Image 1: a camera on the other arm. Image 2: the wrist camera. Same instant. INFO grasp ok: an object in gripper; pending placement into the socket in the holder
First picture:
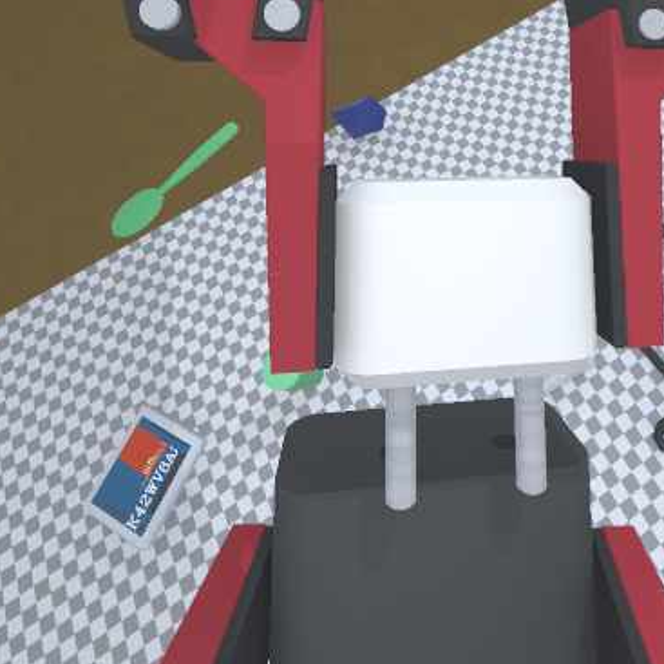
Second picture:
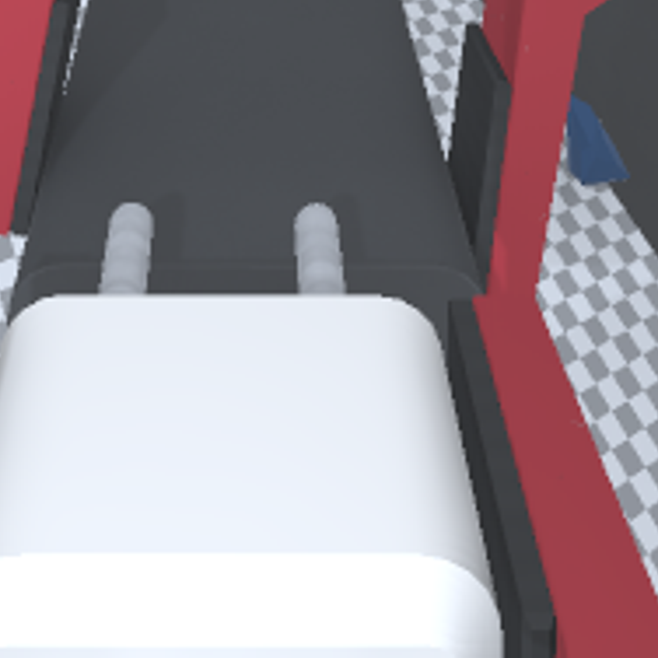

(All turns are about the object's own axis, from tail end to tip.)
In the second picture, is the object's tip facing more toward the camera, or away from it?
Away

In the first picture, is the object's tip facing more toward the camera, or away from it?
Away

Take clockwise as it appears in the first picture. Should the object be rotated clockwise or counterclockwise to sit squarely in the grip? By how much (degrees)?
0°
